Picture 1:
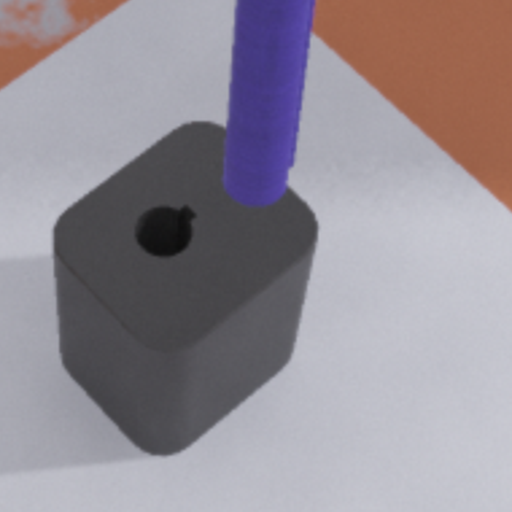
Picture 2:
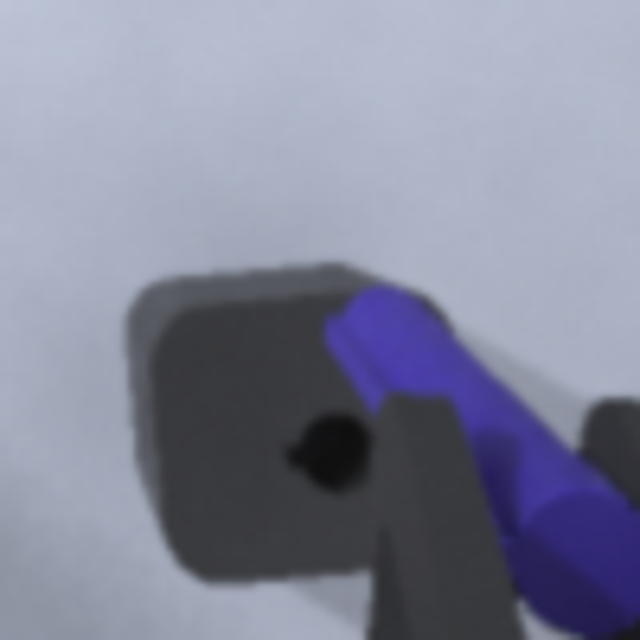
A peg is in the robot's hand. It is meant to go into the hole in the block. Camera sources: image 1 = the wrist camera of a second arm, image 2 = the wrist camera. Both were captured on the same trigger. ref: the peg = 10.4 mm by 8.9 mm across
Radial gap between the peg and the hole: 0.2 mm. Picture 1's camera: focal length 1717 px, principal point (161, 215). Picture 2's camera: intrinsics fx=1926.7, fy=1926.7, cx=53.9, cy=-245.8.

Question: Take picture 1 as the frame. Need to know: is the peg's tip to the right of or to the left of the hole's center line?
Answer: right
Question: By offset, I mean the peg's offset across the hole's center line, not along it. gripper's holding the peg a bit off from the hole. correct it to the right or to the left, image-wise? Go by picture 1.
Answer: to the left
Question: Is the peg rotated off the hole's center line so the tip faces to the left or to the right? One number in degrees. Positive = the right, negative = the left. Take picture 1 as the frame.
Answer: 1
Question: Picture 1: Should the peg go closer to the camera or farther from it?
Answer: Farther
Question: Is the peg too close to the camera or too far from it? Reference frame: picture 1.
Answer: Too close
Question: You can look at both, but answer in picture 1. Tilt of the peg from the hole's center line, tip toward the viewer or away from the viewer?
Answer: toward
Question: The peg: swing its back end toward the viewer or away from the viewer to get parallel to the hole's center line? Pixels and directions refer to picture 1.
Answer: toward
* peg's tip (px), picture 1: (255, 181)
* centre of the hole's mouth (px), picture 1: (163, 231)
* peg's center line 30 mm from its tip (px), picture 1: (268, 41)
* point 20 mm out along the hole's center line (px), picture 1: (166, 168)
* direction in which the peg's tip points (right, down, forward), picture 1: [-0.01, 0.56, 0.83]
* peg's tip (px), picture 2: (386, 330)
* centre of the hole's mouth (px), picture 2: (337, 453)
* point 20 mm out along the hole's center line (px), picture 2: (369, 482)
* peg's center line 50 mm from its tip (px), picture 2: (489, 451)
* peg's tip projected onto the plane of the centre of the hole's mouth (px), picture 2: (321, 298)
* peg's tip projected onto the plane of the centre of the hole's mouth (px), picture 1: (237, 306)
